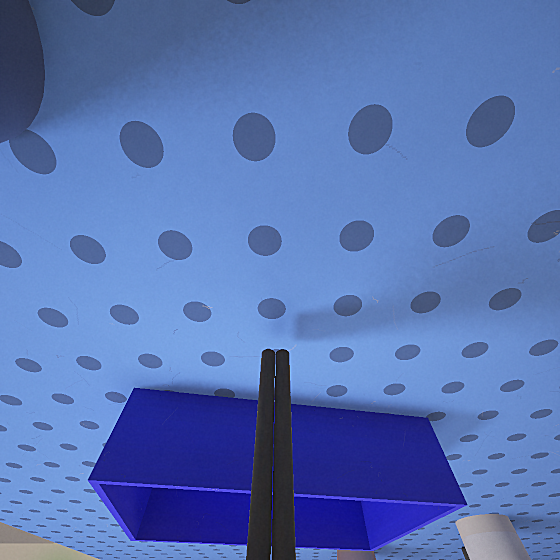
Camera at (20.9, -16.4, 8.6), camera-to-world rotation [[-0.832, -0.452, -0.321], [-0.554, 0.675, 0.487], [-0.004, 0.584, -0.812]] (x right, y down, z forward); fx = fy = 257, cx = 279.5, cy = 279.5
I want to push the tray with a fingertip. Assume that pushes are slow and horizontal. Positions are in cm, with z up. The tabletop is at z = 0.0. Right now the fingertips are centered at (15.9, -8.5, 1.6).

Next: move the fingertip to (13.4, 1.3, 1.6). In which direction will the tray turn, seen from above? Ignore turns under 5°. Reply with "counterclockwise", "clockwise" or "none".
counterclockwise

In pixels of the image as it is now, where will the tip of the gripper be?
(225, 452)

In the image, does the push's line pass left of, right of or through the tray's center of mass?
Left of it

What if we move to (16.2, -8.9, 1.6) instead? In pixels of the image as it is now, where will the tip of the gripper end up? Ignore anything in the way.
(273, 353)

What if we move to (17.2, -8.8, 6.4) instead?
(235, 489)

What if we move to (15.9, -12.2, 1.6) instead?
(331, 307)

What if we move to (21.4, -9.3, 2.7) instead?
(143, 315)

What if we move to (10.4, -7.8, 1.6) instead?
(357, 405)

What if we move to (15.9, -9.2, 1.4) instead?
(283, 348)
